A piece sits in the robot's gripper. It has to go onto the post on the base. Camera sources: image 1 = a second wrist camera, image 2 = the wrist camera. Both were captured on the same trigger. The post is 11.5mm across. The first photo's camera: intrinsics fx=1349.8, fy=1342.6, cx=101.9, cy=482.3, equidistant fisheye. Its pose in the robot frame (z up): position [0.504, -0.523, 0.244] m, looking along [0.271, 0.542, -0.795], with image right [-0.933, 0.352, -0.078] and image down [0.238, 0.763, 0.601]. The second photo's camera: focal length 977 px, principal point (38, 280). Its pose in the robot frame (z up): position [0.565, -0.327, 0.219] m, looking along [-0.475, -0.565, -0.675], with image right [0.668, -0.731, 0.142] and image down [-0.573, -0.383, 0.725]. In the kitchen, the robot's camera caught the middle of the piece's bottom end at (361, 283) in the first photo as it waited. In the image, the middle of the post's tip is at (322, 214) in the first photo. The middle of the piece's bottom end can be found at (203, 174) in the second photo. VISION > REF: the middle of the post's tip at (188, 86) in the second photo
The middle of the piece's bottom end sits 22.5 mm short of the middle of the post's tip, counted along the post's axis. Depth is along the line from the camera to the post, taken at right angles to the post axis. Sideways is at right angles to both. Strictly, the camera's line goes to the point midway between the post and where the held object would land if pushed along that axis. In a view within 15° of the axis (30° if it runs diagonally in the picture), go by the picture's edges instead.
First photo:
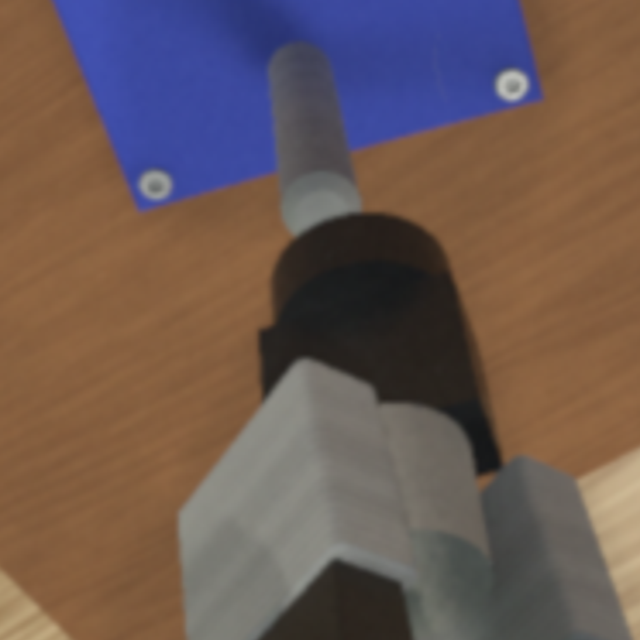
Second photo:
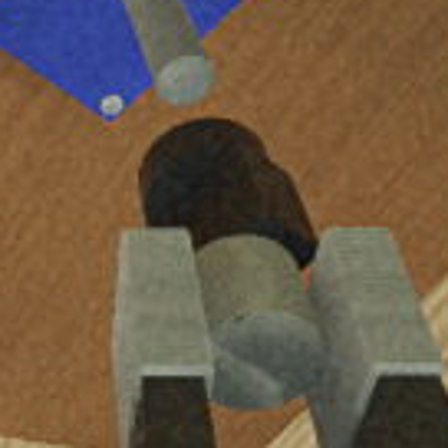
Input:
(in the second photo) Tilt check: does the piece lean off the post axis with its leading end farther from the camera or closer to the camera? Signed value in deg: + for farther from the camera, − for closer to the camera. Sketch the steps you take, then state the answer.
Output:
If it were straight, the piece would be seen about 44° from end-on
It's seen about 34° from end-on
Its back end leans 44 - 34 = 10° closer to the camera, so its leading end points farther from the camera
Final answer: 10
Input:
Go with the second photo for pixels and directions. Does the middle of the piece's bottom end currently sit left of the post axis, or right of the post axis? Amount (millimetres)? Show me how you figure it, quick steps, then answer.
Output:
Leading end at (203, 174), post at (188, 86)
Gap along the axis ≈ 22.5 mm
Pushed straight on, it lands at (173, 99)
Its miss has a component of 18.3 px left
Scale that way ≈ 5.31 px/mm
Offset = 18.3 / 5.31 = 3.4 mm
Final answer: 3.4 mm left
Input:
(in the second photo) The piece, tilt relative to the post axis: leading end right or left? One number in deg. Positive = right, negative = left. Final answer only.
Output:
2
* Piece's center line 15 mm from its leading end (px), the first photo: (373, 363)
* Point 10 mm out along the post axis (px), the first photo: (326, 245)
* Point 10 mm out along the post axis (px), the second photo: (201, 118)
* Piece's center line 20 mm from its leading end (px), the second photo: (222, 240)
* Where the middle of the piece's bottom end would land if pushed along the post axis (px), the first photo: (347, 208)
